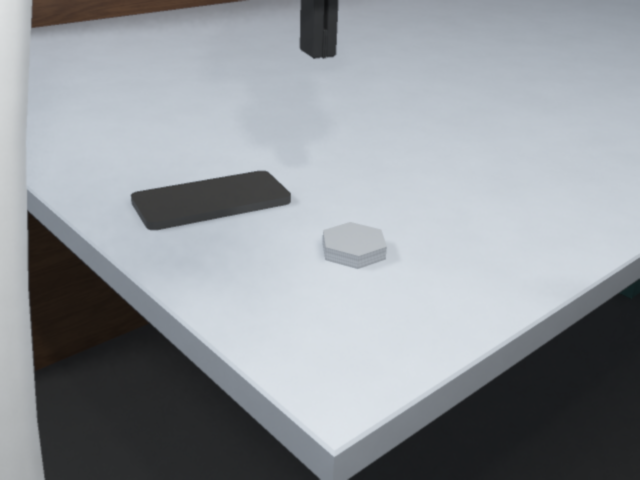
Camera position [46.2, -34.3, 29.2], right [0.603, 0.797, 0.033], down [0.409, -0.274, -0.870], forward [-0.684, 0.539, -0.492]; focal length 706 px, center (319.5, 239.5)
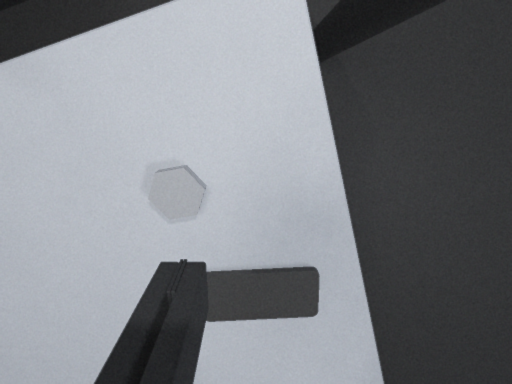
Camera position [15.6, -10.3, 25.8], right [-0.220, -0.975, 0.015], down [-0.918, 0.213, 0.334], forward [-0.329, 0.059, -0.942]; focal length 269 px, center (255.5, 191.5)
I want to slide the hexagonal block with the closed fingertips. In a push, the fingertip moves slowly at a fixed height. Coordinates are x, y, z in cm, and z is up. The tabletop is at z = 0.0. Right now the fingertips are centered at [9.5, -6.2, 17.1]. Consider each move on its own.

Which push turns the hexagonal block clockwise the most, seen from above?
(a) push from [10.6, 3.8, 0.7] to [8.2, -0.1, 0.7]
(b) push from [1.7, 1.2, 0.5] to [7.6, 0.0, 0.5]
(b)

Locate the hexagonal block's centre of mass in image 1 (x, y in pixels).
[353, 244]

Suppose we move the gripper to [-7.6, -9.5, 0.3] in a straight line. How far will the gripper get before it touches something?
About 23.6 cm

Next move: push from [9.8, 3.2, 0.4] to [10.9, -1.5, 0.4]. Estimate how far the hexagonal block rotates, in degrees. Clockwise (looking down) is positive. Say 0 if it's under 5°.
27

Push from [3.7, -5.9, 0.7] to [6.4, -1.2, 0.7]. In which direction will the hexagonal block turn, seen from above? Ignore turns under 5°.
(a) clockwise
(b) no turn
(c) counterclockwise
a

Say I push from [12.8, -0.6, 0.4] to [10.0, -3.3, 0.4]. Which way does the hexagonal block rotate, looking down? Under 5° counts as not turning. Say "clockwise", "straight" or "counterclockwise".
clockwise

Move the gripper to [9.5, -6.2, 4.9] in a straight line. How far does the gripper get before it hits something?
All the way
